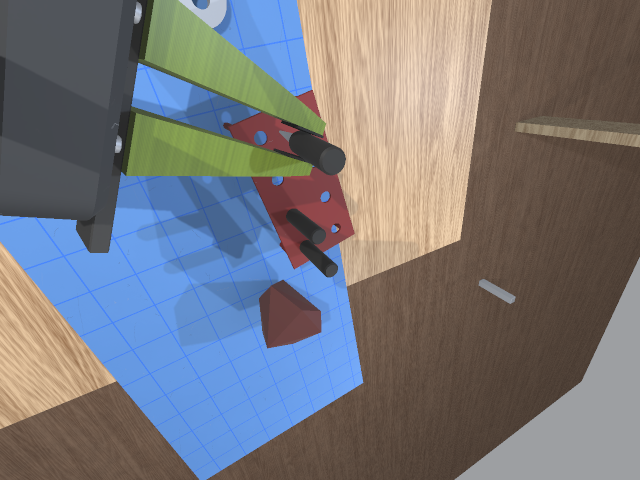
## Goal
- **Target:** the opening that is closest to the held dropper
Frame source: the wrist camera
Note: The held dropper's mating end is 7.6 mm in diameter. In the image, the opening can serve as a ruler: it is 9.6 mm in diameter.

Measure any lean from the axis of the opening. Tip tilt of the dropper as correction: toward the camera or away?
As correction, the tip should be tilted 5° toward the camera.

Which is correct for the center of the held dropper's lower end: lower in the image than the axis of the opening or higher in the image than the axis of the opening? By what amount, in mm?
higher, 8.3 mm

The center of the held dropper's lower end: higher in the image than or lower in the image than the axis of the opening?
higher

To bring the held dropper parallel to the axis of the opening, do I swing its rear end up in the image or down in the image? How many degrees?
up, 3°

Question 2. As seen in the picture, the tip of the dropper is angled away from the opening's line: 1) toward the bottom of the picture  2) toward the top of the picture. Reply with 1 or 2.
2

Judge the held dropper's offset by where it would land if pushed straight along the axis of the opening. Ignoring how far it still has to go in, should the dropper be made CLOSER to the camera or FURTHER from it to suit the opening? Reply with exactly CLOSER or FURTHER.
CLOSER

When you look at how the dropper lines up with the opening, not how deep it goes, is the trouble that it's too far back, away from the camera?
Yes

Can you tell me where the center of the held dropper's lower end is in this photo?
[280, 131]

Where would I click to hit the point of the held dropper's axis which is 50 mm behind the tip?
[306, 146]

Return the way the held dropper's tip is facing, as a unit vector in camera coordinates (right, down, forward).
[-0.37, -0.45, 0.81]

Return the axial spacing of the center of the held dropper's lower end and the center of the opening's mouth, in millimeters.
22.1 mm

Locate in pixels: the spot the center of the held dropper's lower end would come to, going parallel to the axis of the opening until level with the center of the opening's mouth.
[268, 127]

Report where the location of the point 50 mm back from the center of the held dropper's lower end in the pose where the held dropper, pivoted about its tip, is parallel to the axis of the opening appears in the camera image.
[315, 143]

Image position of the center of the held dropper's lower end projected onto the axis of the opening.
[271, 143]
